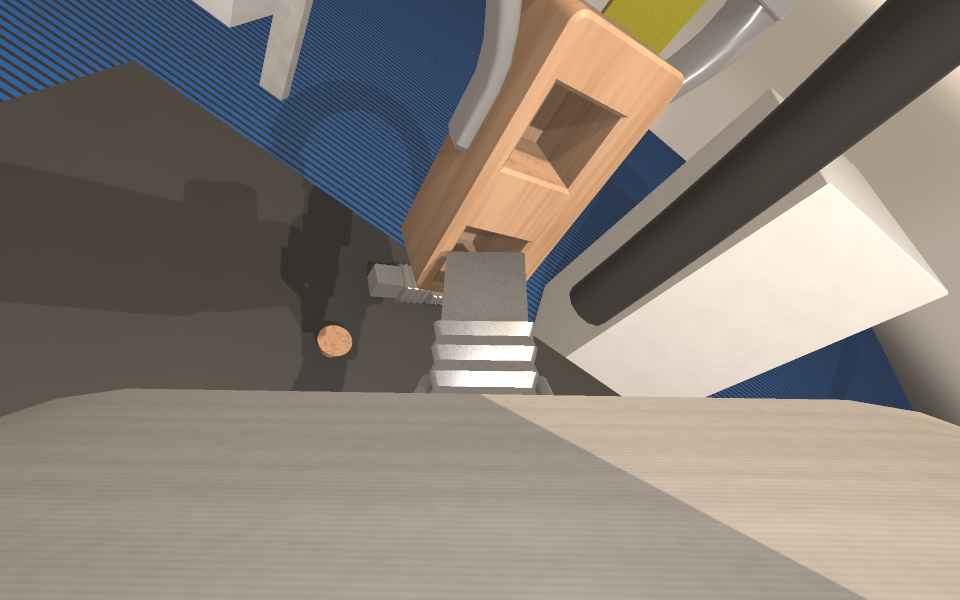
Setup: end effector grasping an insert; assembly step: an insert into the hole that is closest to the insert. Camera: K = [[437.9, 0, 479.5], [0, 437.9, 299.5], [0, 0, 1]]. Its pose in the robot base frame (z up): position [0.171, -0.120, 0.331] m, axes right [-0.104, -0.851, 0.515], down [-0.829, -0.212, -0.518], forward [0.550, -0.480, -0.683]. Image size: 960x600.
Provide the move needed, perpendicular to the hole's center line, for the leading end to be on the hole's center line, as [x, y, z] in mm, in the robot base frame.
[0.1, -0.3, 0.1]
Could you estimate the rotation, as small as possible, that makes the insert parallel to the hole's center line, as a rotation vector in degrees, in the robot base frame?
[1, 13, 13]
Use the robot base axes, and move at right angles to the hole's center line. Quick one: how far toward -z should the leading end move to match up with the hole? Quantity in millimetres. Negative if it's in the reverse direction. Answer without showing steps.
-0.1
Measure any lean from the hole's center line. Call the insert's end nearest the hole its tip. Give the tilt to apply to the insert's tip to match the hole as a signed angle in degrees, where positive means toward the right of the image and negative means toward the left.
-18°
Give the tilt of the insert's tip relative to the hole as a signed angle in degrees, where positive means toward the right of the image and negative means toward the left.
+18°
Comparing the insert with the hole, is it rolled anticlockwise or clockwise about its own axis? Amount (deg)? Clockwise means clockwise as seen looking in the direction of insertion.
anticlockwise, 31°
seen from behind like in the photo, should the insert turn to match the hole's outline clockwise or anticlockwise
clockwise
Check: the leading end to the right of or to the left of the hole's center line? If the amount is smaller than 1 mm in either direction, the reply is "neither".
neither
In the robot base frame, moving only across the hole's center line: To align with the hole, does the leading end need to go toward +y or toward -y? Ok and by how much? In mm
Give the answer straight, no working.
-y, 0.3 mm
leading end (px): (485, 274)
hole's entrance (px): (481, 263)
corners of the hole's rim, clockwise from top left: (467, 228), (529, 243), (493, 292), (434, 283)
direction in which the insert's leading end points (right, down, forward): [0.02, -0.83, 0.56]
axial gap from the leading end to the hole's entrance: 4.7 mm
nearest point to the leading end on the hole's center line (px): (486, 274)
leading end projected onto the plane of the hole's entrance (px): (480, 263)
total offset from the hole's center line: 0.3 mm
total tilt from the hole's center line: 18°
